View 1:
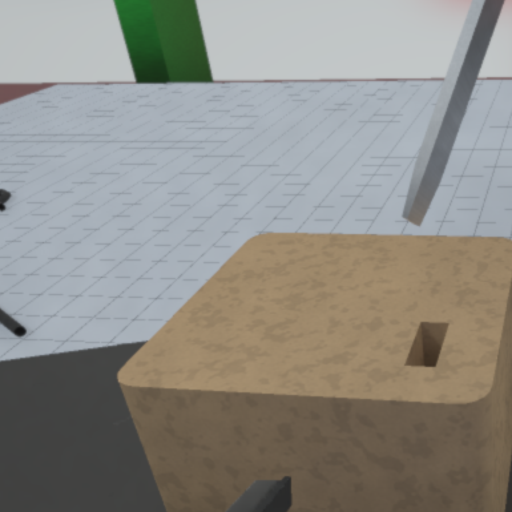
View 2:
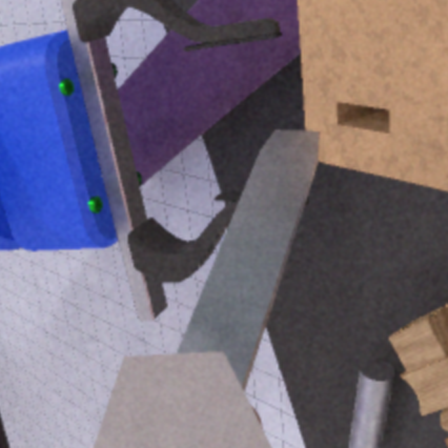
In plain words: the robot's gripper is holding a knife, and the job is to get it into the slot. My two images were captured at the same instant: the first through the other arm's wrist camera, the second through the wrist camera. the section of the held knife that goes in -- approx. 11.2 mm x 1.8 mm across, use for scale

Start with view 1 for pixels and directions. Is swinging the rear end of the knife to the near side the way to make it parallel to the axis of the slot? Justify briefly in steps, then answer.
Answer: If it were straight, the knife would be seen about 68° from end-on
It's seen about 93° from end-on
Its rear end leans 93 - 68 = 25° to the far side, so its tip points to the near side
Final answer: Yes
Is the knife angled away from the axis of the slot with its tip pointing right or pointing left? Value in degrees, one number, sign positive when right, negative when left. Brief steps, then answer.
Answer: Tip at (411, 222)
30 mm back along its center line: (476, 37)
If it were straight, that would be at (394, 13)
The difference has a component of 84.2 px right
At about 6.86 px/mm, that's 84.2 / 6.86 = 12.3 mm
Its rear end leans asin(12.3 / 30) = 24° that way, so its tip points left
Final answer: -24
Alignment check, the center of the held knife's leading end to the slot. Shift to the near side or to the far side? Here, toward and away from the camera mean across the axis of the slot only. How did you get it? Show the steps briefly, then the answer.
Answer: View 1: tip at (411, 222), slot at (427, 343)
View 2: tip at (297, 132), slot at (362, 117)
Let g be the gap along the axis, d the offset away from view 1's camera, and s the offset to the right in view 1
s ≈ -1.2 mm
In view 1 it looks 19.5 mm out along the axis: 0.85 g + 0.52 d = 19.5
In view 2 it looks 13.2 mm out along the axis: 0.65 g - 0.76 d + 0.11 s = 13.2
Solving: g = 22.1 mm, d = 1.4 mm
Final answer: Near side
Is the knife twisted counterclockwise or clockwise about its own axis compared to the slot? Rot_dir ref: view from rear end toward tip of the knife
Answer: Clockwise
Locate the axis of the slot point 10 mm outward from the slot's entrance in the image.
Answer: (424, 292)
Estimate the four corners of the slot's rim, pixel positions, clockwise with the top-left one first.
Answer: (420, 321), (449, 322), (435, 367), (404, 365)
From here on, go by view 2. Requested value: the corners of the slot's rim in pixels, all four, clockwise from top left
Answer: (336, 101), (389, 109), (390, 133), (337, 124)
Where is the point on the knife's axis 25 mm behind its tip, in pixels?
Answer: (269, 210)
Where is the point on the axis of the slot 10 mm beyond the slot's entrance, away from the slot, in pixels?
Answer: (333, 126)
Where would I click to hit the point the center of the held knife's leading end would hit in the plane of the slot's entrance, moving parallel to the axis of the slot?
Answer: (365, 111)
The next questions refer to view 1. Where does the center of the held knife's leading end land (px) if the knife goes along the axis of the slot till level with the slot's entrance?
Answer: (420, 340)
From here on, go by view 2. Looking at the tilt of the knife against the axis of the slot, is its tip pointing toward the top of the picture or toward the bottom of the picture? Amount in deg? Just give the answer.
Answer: 27 degrees up
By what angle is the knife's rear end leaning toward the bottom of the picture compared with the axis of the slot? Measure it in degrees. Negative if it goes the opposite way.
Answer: 27
